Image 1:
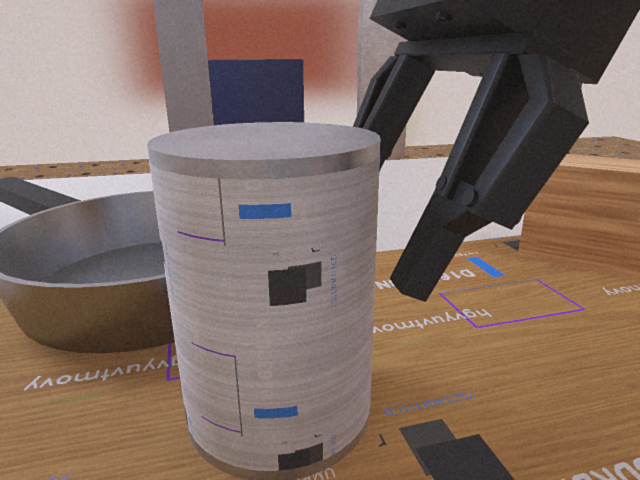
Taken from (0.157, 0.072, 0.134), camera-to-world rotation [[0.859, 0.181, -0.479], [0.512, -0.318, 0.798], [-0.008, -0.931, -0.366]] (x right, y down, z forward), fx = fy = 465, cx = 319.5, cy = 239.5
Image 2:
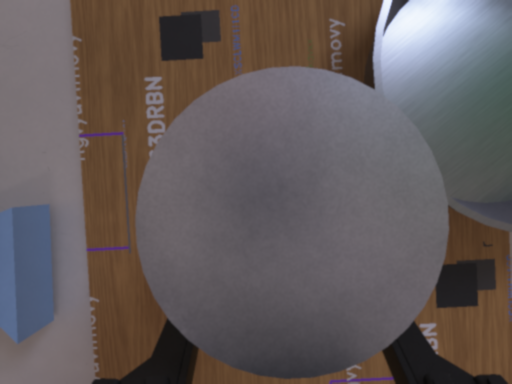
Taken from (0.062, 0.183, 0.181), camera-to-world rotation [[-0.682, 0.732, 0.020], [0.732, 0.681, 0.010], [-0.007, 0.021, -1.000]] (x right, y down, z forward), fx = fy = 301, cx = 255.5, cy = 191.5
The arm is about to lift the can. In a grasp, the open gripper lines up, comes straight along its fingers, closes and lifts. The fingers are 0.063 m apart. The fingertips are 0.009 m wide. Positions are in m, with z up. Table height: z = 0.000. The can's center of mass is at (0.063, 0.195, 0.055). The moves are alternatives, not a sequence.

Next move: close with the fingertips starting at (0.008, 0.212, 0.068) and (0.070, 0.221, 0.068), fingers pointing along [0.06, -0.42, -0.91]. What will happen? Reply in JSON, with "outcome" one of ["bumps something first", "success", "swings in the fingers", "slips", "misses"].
{"outcome": "bumps something first"}

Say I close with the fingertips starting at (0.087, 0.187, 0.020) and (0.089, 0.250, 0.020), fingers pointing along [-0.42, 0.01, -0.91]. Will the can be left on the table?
Yes.
